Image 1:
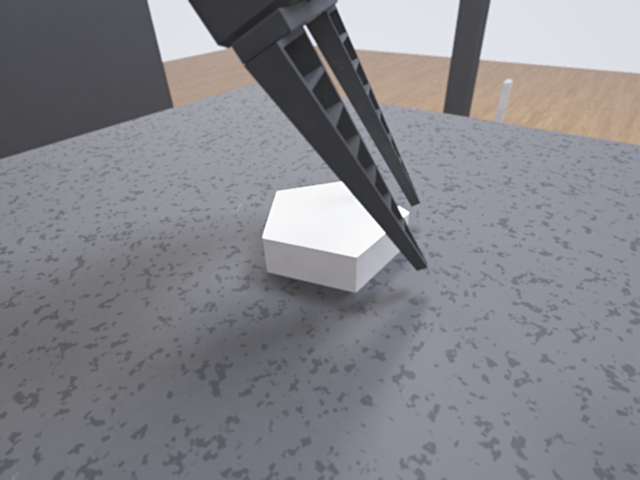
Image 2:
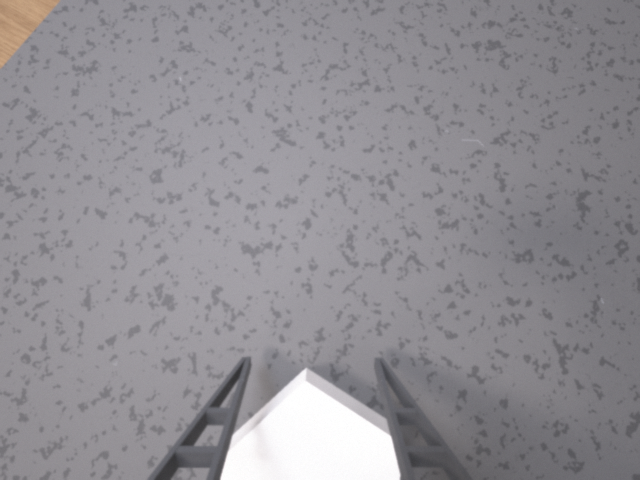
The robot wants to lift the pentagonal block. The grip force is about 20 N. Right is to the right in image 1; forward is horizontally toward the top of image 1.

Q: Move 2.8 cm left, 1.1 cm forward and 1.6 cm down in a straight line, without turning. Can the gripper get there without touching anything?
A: No.
